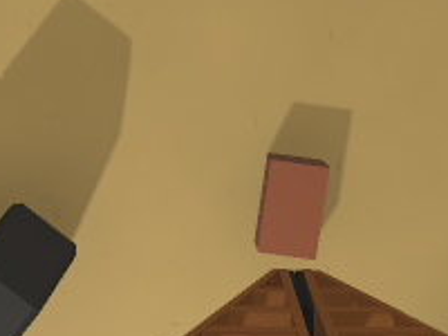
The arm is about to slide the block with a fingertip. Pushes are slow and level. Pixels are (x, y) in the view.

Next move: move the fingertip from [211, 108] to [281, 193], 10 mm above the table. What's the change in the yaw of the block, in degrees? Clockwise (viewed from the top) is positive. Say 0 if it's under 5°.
16
